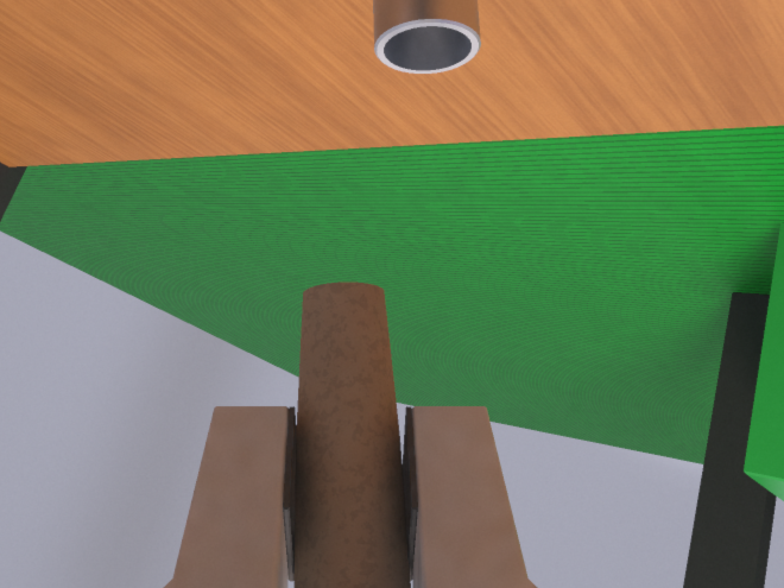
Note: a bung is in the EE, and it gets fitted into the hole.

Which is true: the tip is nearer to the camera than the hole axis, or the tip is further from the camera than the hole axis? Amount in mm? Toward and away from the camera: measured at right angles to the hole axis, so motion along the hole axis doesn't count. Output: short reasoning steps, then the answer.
Tip at [343, 293], hole at [427, 49]
Gap along the axis ≈ 40.8 mm
Pushed straight in, it lands at [340, 46]
Its miss has a component of 5.8 px nearer to the camera
Scale that way ≈ 3.11 px/mm
Offset = 5.8 / 3.11 = 1.9 mm
So: nearer, 1.9 mm

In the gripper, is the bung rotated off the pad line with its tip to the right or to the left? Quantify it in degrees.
left, 2 degrees

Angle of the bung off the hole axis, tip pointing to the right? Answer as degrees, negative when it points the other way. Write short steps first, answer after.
Tip at [343, 293]
30 mm back along its center line: [350, 516]
If it were straight, that would be at [346, 516]
The difference has a component of 4.3 px to the right
At about 7.61 px/mm, that's 4.3 / 7.61 = 0.6 mm
Its tail end leans asin(0.6 / 30) = 1° that way, so its tip points to the left
So: -1

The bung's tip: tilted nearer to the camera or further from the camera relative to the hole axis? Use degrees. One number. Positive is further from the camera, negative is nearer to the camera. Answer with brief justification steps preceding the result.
If it were straight, the bung would be seen about 75° from end-on
It's seen about 75° from end-on
Its tail end leans 75 - 75 = 0°
So: 0

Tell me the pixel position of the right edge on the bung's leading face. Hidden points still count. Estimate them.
[384, 291]

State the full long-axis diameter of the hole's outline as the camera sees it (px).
88 px

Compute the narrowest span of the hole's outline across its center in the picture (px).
44 px

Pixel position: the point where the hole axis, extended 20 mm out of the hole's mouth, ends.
[433, 162]

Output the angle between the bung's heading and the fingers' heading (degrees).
29 degrees

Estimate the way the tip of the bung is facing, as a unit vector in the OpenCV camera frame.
[-0.03, -0.92, 0.39]

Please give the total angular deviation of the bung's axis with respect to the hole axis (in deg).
1 degree
